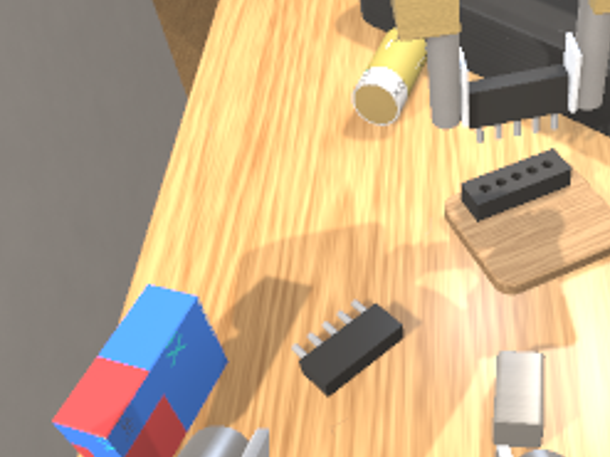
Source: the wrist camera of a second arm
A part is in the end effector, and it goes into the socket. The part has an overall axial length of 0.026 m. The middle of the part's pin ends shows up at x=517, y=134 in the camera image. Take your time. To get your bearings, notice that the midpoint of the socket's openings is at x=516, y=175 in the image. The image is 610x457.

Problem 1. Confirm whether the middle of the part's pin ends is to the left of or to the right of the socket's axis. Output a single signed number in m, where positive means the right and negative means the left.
-0.0008
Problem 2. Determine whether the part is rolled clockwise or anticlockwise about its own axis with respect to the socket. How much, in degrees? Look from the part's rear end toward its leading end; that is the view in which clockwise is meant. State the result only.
clockwise, 18.6°
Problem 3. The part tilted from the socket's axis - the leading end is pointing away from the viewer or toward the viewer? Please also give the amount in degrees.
toward, 3.5°
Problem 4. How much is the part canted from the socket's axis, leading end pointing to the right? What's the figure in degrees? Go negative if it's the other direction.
4.8
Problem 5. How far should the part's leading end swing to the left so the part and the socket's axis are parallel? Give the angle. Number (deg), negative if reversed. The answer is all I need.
4.8
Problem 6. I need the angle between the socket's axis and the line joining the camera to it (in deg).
48.3°
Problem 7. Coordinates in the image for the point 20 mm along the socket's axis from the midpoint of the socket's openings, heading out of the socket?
x=518, y=140
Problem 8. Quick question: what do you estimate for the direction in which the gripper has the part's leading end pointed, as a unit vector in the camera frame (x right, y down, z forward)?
[0.14, 0.64, 0.76]
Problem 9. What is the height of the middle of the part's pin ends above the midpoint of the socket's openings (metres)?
0.0223 m
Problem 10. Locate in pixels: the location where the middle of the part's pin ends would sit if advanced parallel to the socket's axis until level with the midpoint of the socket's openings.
x=515, y=174
